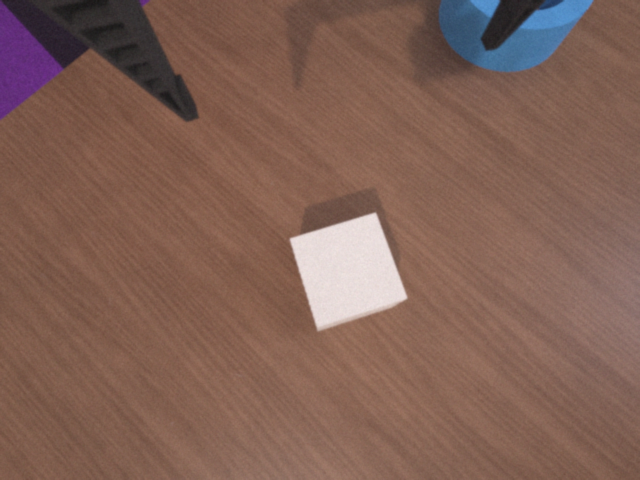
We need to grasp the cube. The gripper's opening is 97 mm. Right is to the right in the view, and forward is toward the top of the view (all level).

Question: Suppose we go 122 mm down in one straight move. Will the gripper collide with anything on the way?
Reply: No
